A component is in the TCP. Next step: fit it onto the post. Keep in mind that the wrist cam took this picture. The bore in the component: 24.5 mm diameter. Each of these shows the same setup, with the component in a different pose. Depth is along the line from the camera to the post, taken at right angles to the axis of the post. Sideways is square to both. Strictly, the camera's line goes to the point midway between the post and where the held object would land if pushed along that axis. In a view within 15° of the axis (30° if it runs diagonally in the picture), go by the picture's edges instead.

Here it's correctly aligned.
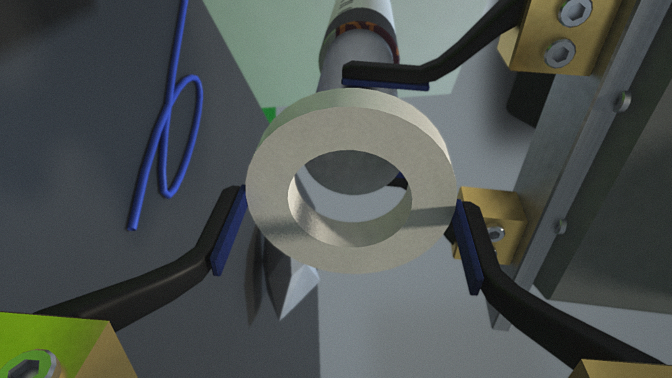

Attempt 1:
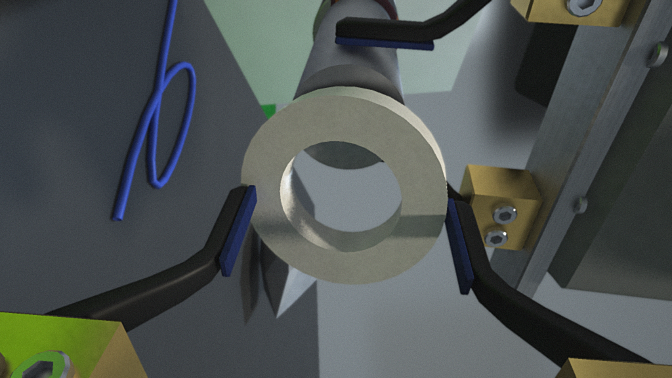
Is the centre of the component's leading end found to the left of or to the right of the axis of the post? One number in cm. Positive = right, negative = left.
+0.1
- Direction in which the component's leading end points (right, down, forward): [0.21, -0.43, 0.88]

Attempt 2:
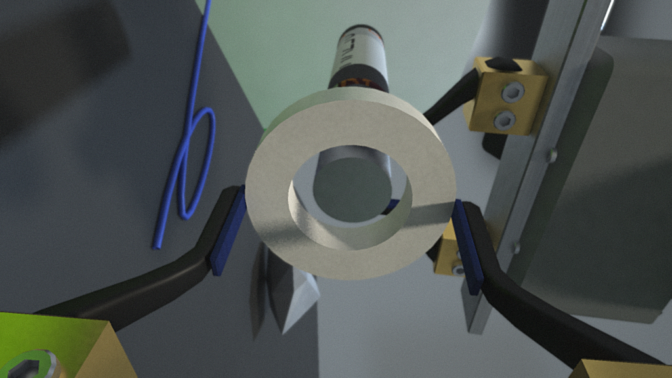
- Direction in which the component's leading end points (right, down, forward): [0.01, -0.51, 0.86]

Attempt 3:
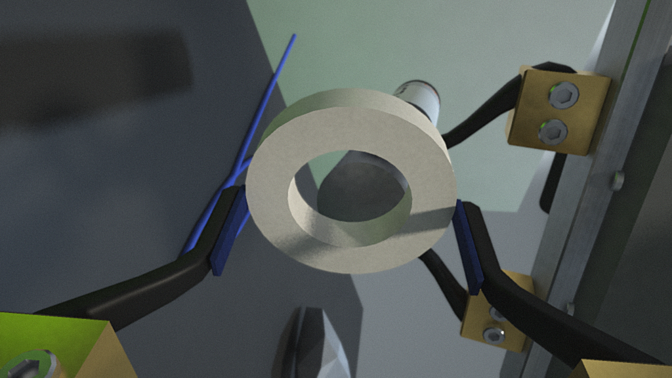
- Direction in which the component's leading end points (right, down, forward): [0.07, -0.60, 0.80]

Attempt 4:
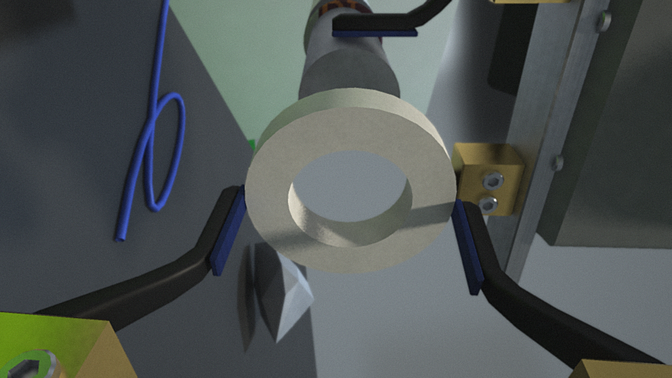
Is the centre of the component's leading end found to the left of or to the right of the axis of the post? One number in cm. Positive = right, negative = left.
-0.2
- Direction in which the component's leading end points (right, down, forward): [0.00, -0.60, 0.80]

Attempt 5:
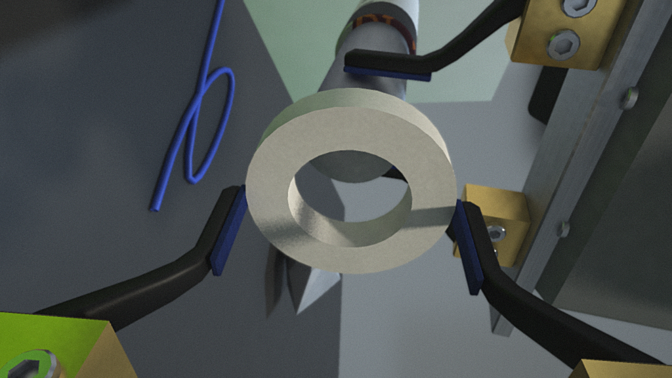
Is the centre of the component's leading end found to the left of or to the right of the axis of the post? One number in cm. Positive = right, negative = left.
+0.3
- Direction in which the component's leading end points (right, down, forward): [0.07, -0.60, 0.80]
